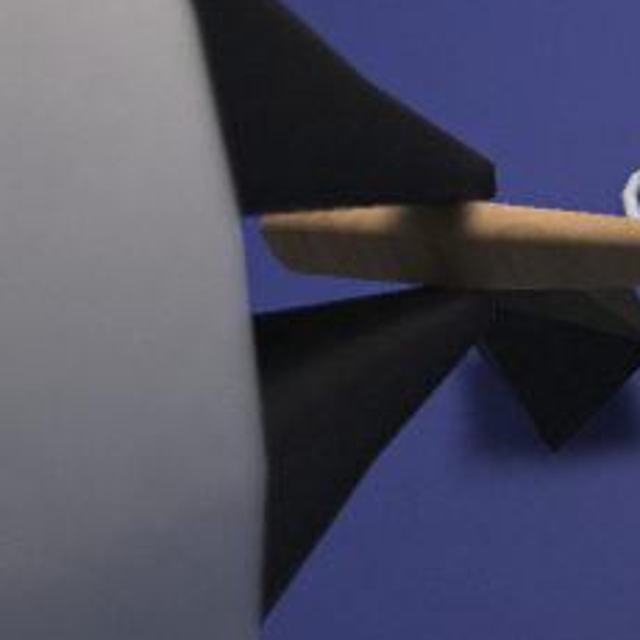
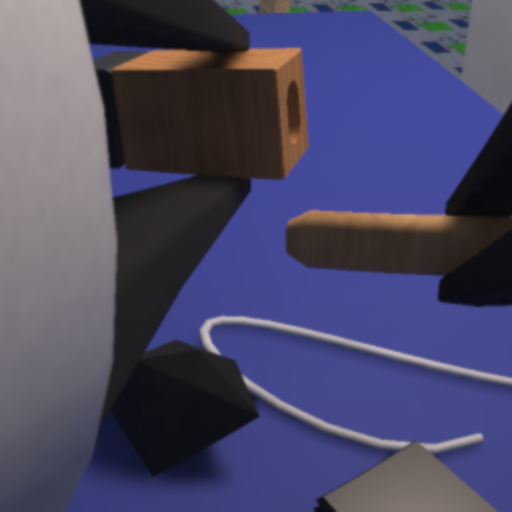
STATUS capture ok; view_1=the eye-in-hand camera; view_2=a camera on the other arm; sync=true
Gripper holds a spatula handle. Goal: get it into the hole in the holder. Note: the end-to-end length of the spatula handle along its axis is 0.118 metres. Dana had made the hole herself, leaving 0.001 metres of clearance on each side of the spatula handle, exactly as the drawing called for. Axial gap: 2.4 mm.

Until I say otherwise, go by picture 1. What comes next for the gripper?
Roll the spatula handle 12.6 degrees anticlockwise, as seen from its rear end. Shift the spatula handle 25.7 mm toward the top of the picture and 1.2 mm nearer to the camera. Then push it straight in.
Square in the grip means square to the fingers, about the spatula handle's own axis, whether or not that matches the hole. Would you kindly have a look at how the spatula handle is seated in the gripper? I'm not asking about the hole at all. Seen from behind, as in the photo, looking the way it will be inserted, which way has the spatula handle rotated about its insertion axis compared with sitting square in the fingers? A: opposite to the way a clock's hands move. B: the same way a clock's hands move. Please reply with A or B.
A
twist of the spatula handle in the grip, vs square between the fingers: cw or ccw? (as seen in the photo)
ccw
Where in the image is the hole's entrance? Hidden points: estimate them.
(249, 55)
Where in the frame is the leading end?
(275, 235)
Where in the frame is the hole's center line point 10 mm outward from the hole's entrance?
(290, 48)
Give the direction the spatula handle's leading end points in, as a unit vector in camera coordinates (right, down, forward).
[-0.68, 0.05, 0.73]
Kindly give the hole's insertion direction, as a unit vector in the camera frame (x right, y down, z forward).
[-0.68, 0.05, 0.73]
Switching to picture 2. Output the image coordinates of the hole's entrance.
(293, 111)
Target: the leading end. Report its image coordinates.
(289, 237)
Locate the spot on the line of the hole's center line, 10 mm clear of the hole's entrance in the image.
(341, 112)
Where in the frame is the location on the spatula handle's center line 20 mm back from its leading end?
(393, 243)
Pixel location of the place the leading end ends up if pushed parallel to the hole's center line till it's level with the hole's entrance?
(277, 236)
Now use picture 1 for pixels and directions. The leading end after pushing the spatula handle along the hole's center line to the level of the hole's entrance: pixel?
(266, 235)
